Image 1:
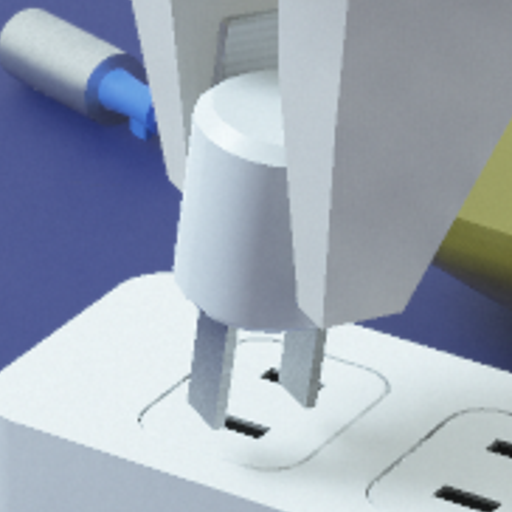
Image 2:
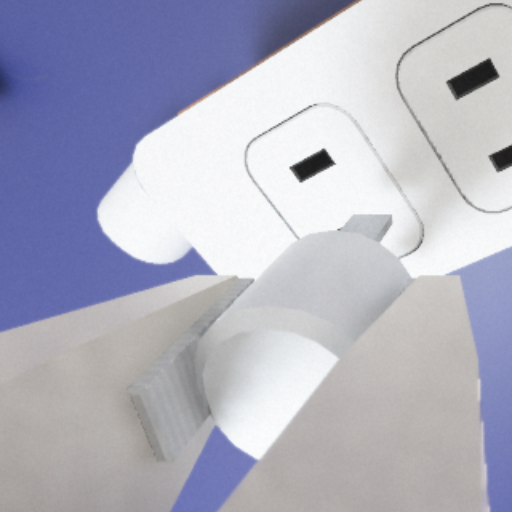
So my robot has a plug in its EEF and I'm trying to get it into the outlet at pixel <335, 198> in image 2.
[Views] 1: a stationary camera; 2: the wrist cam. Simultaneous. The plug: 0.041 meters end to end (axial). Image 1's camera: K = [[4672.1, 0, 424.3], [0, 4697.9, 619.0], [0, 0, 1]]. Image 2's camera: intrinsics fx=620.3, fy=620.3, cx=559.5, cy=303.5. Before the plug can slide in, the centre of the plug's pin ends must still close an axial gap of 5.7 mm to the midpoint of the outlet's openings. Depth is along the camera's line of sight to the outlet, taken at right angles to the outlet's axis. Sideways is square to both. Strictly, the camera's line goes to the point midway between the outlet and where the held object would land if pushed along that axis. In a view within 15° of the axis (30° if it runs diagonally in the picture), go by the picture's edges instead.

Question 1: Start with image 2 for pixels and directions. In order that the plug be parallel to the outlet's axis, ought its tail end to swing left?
yes
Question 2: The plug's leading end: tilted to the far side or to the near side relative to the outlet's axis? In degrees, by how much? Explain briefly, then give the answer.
Leading end at (378, 253)
30 mm back along its center line: (317, 351)
If it were straight, that would be at (296, 362)
The difference has a component of 20.6 px to the near side
At about 5.86 px/mm, that's 20.6 / 5.86 = 3.5 mm
Its tail end leans asin(3.5 / 30) = 7° that way, so its leading end points to the far side
Answer: far side, 7°
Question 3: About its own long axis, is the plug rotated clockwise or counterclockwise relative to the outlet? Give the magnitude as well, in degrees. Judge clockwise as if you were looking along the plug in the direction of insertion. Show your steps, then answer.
Across its leading end, its midline runs from (360, 253) to (397, 253)
Matched to the outlet, that would run from (363, 261) to (394, 246)
So it's rolled about 27° clockwise
Answer: clockwise, 27°
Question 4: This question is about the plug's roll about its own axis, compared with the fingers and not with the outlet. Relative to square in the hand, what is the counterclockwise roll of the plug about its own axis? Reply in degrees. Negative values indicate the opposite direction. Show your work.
Across its leading end, its midline runs from (360, 253) to (397, 253)
Square in the fingers, that would run from (360, 253) to (397, 253)
So it's rolled about 0°
Answer: 0
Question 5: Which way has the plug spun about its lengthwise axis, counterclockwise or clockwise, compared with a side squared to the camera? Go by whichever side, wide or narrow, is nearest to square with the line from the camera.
counterclockwise
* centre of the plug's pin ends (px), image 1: (251, 406)
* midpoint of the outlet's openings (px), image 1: (265, 402)
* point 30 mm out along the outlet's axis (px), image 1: (269, 179)
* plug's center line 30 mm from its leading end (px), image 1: (282, 187)
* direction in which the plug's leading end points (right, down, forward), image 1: [-0.14, 0.81, 0.57]
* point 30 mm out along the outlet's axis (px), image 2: (241, 287)
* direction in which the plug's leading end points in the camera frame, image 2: [0.00, -0.48, 0.88]
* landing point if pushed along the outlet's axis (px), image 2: (390, 238)
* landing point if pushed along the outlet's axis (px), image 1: (250, 448)
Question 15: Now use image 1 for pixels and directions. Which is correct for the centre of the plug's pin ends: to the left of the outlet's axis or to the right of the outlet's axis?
left
